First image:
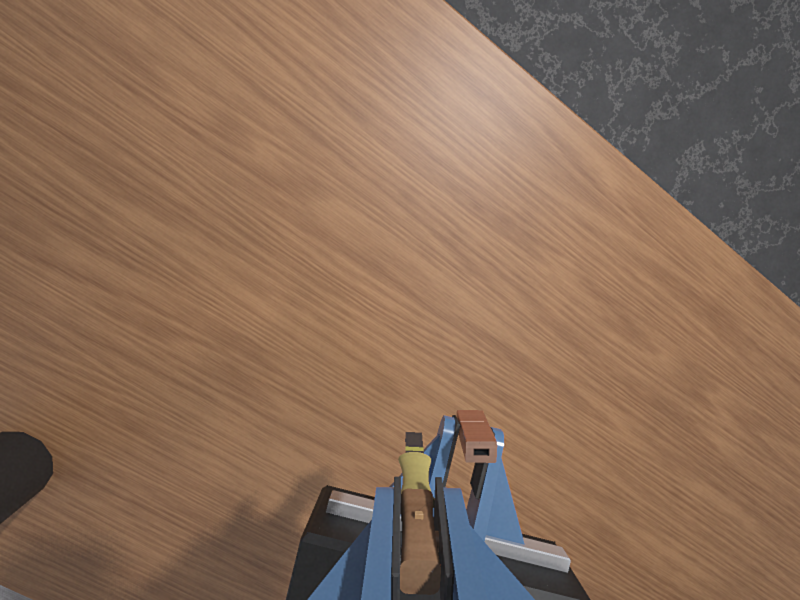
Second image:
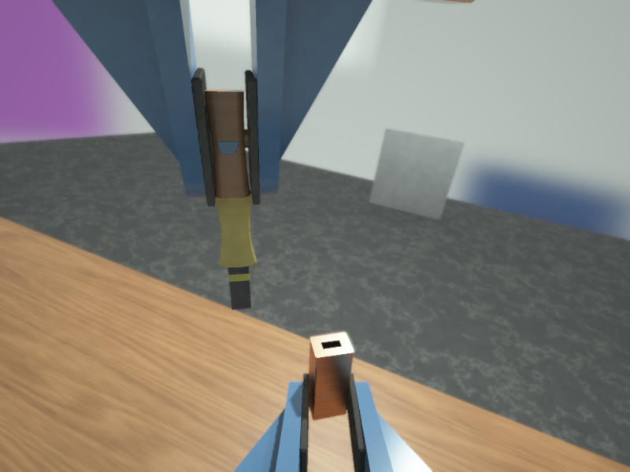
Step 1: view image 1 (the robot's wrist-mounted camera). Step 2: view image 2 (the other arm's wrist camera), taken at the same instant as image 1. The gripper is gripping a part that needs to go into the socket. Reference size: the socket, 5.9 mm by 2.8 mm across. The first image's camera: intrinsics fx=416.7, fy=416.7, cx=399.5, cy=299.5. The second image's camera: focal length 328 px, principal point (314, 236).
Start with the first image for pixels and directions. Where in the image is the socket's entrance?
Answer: (481, 452)
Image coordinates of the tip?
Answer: (413, 435)
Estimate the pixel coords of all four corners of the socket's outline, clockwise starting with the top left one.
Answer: (473, 448), (489, 448), (489, 455), (473, 455)
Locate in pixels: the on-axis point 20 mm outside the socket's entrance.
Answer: (492, 484)
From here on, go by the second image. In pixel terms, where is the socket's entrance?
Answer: (331, 344)
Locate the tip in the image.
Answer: (241, 306)
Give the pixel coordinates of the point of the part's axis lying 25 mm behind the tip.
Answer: (235, 231)
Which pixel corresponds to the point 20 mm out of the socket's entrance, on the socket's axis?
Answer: (335, 289)
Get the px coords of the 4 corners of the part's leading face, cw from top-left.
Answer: (232, 304), (251, 303), (251, 308), (231, 310)
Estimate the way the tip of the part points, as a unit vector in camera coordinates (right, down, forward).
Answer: [-0.04, 0.90, 0.44]
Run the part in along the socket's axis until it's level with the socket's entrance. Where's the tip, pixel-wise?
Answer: (243, 330)
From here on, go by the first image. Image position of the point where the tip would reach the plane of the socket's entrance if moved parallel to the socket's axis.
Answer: (413, 423)
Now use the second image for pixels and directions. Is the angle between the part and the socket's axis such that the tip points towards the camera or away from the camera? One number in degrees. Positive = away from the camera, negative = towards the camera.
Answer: 0
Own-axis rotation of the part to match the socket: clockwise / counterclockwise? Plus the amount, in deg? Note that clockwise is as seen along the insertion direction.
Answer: 2 degrees counterclockwise
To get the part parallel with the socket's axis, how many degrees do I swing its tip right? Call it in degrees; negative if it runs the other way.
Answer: 0
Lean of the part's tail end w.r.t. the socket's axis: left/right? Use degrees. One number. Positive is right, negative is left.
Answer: 0
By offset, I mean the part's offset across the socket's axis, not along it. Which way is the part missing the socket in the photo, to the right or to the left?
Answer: It's missing it to the left.
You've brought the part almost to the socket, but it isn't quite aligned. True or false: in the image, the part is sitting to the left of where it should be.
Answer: True
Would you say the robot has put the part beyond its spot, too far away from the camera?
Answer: Yes
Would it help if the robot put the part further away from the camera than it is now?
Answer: No
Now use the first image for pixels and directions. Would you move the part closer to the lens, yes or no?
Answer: No
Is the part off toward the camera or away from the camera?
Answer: toward the camera
